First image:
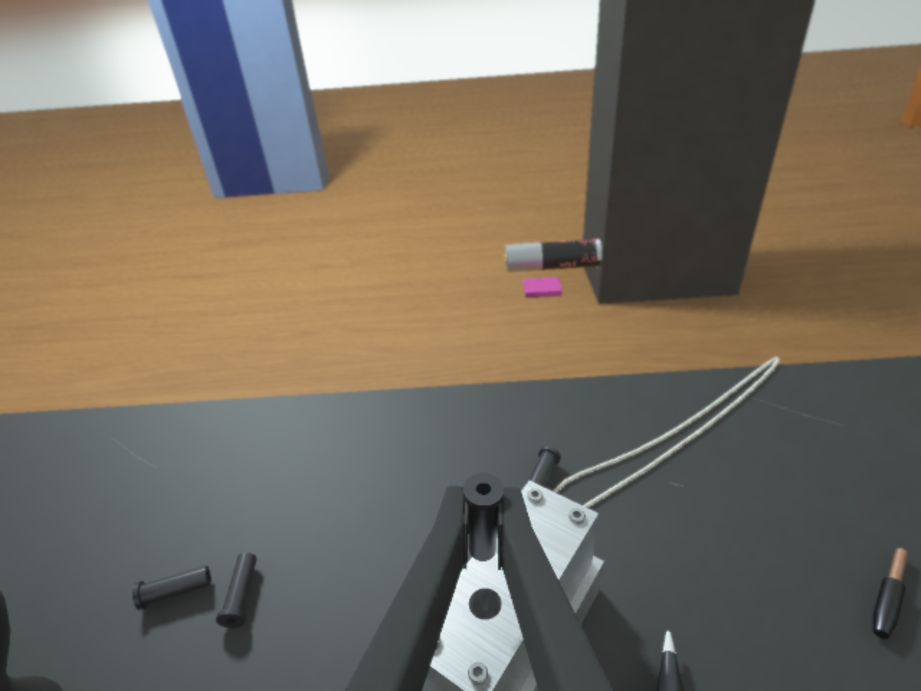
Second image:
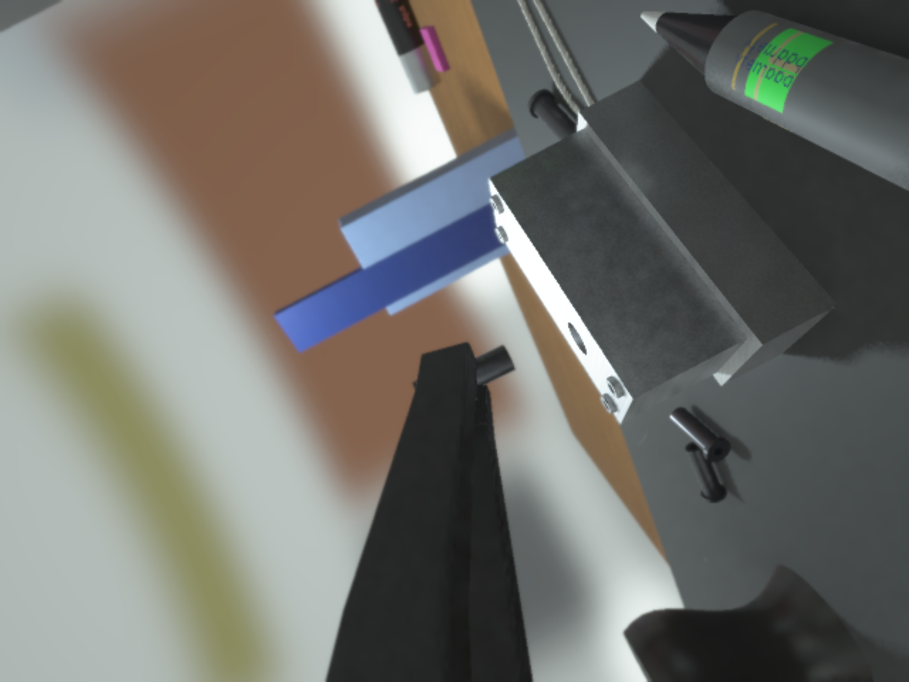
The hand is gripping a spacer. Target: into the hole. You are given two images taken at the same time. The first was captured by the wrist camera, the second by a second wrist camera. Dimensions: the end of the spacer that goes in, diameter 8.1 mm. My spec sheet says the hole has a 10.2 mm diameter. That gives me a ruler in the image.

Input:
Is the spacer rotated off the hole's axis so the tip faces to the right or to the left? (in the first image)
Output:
Left

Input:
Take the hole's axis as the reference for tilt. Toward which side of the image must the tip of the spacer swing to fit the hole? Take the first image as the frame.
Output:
Right

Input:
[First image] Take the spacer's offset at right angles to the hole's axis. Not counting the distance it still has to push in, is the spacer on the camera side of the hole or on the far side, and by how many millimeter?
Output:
On the far side, 7 mm.

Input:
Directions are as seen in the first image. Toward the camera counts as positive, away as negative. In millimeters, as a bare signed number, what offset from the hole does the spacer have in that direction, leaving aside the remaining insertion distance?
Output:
-7
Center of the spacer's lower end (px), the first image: (482, 549)
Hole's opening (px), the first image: (485, 603)
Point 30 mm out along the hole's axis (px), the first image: (480, 545)
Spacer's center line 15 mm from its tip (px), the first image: (483, 517)
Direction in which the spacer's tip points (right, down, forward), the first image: [0.02, 0.80, 0.60]
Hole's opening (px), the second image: (577, 338)
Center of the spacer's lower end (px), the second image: (508, 357)
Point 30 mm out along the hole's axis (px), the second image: (479, 390)
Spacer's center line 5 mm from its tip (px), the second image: (492, 365)
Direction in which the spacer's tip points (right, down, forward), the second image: [0.90, -0.43, 0.04]
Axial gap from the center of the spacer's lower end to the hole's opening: 1.8 cm
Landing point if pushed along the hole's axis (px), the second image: (566, 326)
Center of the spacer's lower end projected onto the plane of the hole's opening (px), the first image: (485, 583)

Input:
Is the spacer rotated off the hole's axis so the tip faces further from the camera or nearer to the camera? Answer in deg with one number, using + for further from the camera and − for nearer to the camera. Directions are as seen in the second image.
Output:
2
